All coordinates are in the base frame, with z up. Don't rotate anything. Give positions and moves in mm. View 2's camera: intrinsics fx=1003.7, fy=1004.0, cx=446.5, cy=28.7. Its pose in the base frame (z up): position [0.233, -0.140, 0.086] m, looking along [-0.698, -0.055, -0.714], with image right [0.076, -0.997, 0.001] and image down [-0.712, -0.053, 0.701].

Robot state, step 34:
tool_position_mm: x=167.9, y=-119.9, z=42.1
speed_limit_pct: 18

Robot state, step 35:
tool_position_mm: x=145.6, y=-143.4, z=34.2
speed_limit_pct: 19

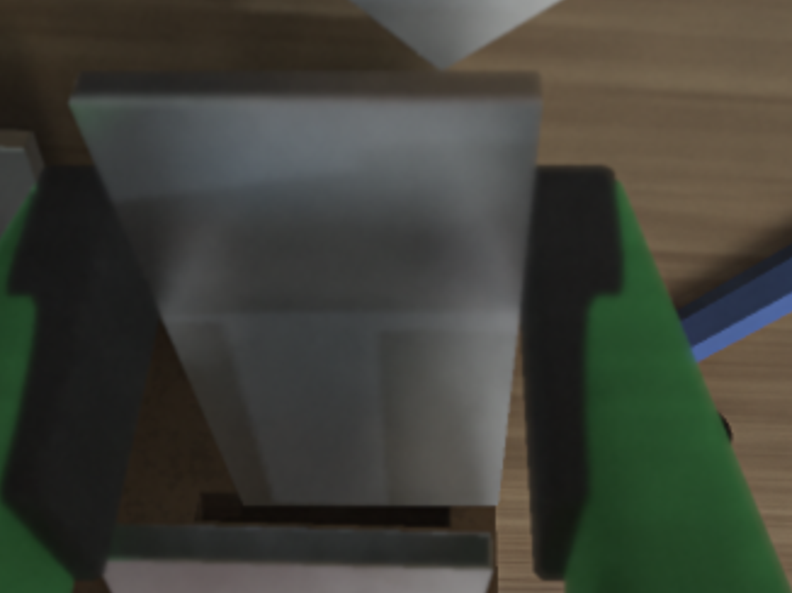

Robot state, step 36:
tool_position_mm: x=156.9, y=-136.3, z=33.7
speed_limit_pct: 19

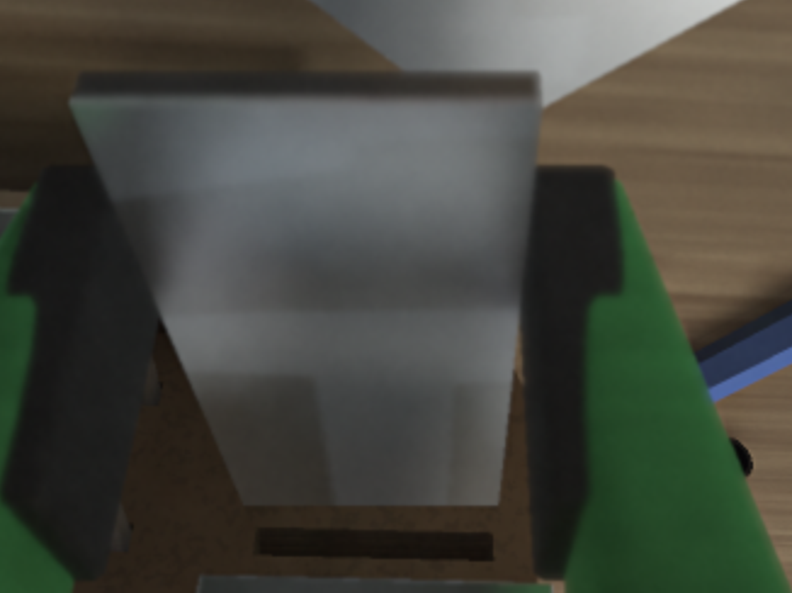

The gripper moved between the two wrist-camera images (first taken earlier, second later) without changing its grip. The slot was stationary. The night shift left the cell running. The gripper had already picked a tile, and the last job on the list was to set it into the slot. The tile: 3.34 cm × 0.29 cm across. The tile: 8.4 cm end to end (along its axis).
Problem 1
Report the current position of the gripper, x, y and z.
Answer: x=156.9, y=-136.3, z=33.7

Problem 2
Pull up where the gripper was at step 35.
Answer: x=145.6, y=-143.4, z=34.2

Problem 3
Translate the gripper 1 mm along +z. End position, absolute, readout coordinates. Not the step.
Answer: x=156.9, y=-136.3, z=34.7

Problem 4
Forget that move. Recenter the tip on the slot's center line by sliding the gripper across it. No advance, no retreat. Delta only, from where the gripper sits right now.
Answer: x=0.0, y=-0.9, z=0.5

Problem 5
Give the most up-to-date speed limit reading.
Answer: 19%
